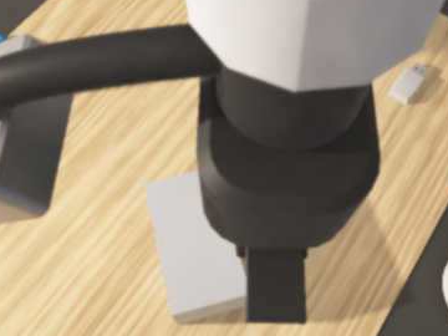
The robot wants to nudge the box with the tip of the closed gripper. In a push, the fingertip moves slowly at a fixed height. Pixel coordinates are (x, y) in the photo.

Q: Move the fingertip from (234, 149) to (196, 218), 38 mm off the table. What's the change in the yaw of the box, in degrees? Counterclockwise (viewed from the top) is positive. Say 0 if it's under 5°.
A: 32
